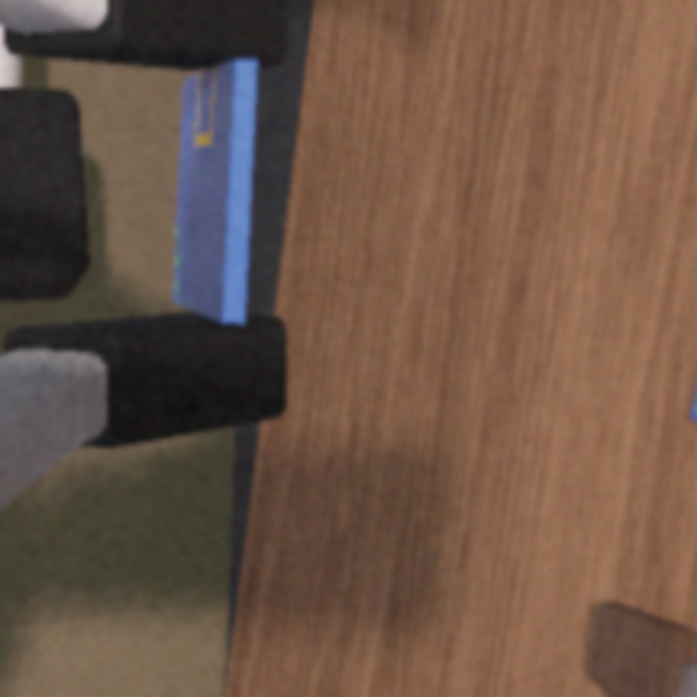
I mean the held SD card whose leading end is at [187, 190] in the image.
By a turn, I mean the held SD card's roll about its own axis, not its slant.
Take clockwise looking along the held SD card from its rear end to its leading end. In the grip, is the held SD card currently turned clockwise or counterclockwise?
Clockwise
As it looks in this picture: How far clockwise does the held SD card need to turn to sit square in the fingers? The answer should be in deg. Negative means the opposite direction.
-2.8
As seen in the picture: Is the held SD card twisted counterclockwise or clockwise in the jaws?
Clockwise
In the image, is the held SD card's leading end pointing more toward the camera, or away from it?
Away
